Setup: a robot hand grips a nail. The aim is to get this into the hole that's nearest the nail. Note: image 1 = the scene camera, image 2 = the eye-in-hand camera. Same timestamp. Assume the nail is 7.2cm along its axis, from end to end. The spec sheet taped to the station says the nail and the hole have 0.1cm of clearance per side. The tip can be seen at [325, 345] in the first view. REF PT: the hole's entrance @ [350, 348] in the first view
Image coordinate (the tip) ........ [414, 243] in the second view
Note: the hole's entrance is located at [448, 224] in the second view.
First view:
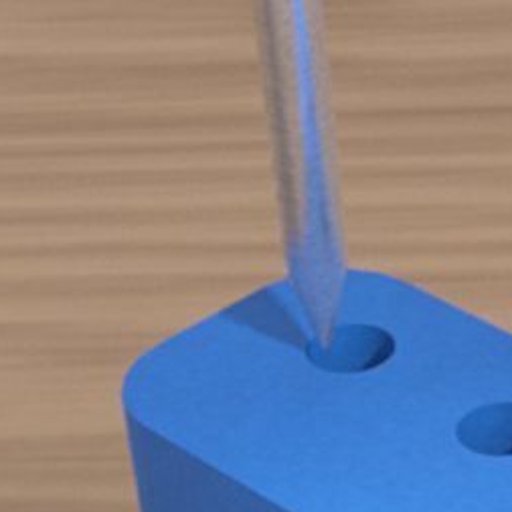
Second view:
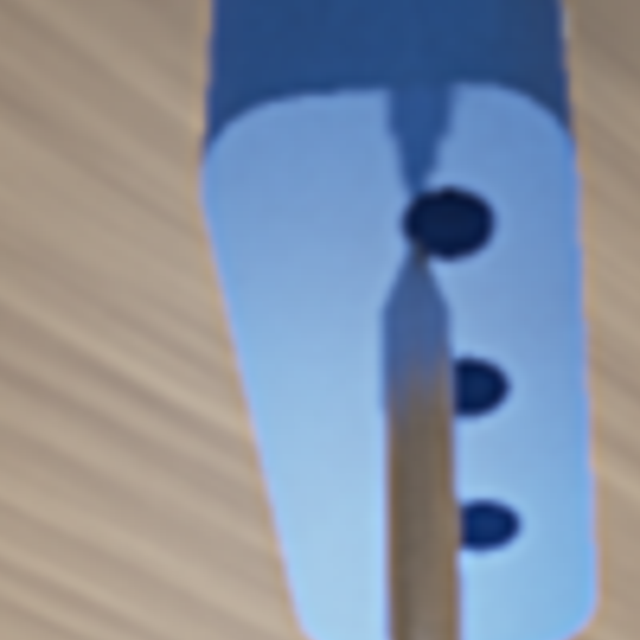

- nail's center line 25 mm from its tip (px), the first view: [290, 33]
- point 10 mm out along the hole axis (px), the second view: [452, 327]
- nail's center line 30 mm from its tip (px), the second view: [423, 585]
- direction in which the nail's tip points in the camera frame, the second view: [-0.03, -0.81, 0.58]
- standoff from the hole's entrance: 1 mm
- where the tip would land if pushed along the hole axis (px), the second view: [413, 228]
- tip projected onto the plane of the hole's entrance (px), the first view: [327, 362]

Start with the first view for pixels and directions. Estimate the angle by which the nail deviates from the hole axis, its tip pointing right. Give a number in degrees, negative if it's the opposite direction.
0
